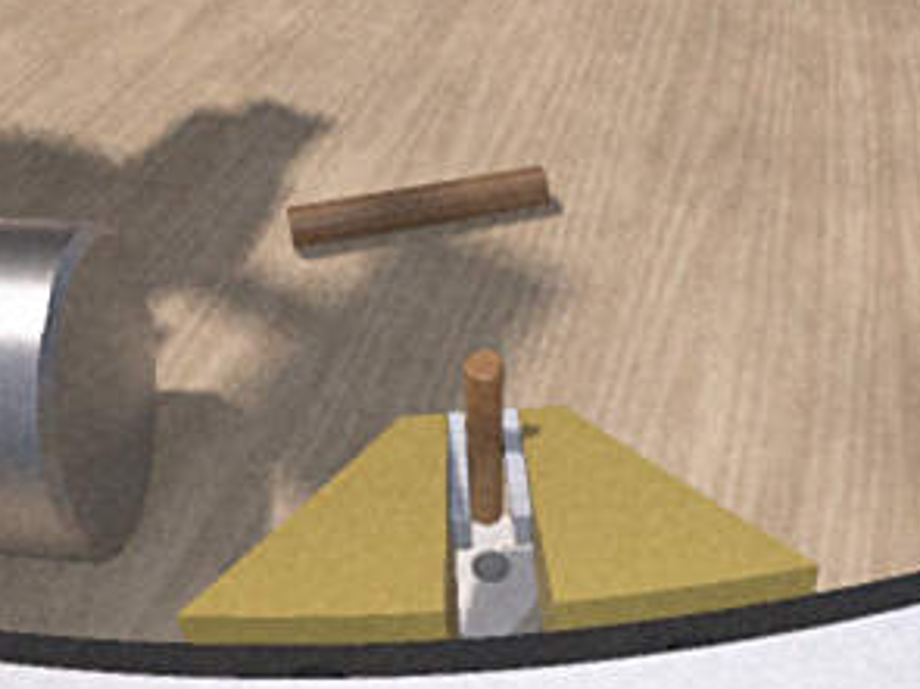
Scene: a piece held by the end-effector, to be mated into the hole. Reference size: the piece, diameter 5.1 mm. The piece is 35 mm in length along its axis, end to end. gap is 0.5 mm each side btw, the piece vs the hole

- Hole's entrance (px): [491, 565]
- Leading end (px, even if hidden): [486, 514]
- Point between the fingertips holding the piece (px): [483, 426]
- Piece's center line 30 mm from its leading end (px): [484, 386]
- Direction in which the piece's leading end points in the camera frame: [-0.01, 0.85, 0.53]
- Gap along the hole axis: 13.9 mm
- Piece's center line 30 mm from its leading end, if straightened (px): [477, 390]
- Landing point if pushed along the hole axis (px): [490, 558]
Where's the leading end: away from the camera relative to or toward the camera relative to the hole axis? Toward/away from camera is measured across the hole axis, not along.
Away
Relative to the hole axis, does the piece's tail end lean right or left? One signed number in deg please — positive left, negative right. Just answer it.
-2
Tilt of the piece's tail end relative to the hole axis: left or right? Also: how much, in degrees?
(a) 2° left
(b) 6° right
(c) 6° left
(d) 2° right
d
